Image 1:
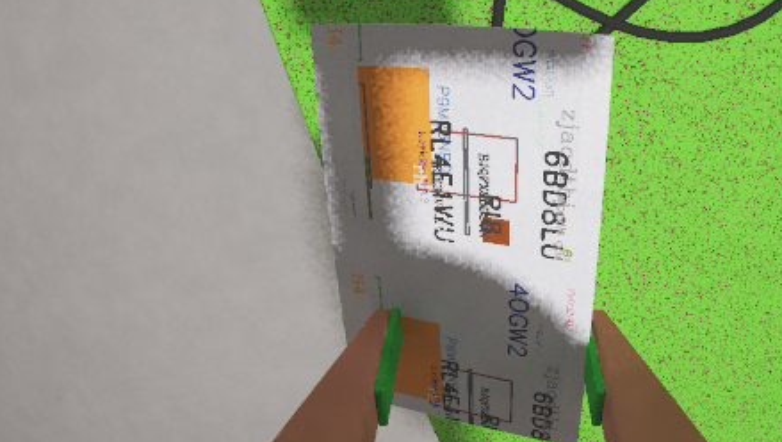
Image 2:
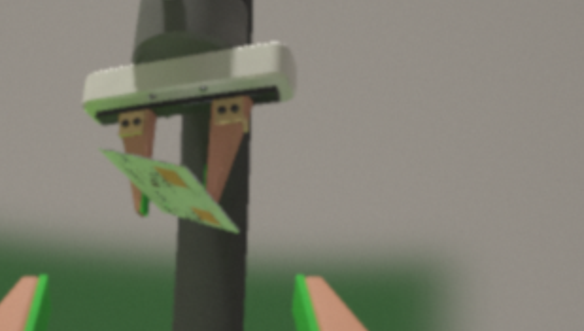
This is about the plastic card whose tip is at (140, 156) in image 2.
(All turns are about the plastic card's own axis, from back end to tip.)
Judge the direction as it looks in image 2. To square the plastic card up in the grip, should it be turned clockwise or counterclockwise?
Counterclockwise

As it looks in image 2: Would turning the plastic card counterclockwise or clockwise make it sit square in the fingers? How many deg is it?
19° counterclockwise

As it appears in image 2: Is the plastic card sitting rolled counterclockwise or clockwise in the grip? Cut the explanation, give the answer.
Clockwise

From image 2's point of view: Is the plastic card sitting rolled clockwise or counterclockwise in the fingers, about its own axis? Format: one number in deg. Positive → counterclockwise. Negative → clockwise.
-19
